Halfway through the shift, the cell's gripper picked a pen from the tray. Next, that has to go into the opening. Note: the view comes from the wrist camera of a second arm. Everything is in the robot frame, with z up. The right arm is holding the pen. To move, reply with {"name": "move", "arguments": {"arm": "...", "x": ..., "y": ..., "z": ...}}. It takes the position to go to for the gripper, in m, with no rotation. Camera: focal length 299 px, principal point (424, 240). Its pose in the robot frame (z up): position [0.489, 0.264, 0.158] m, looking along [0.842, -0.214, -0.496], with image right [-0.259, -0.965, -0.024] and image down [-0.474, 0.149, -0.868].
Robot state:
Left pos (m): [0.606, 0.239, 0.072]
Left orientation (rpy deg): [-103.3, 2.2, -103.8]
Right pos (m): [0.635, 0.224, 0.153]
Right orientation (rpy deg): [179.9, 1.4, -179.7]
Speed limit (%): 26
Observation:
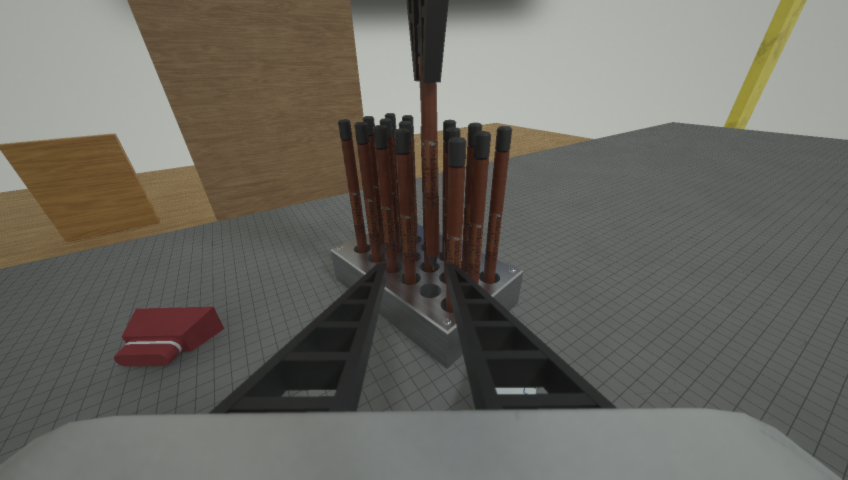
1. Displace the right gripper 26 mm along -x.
{"name": "move", "arguments": {"arm": "right", "x": 0.609, "y": 0.224, "z": 0.153}}
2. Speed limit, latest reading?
26%
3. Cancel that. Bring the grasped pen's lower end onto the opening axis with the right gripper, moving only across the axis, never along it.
{"name": "move", "arguments": {"arm": "right", "x": 0.636, "y": 0.226, "z": 0.153}}
